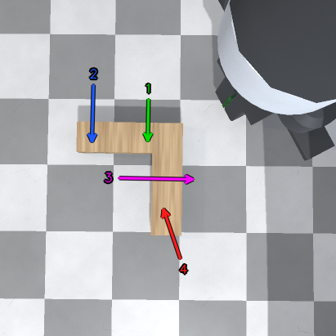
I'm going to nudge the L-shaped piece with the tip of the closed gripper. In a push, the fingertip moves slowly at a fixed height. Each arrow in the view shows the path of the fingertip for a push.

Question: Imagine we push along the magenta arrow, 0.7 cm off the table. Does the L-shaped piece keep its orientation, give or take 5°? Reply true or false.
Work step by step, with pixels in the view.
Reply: The push goes from (119, 178) to (192, 179).
In the view, it goes mostly right.
The center of mass is at (146, 162).
The push's line passes below the center of mass.
Pushing right, below the center of mass, turns it counterclockwise.
Answer: false
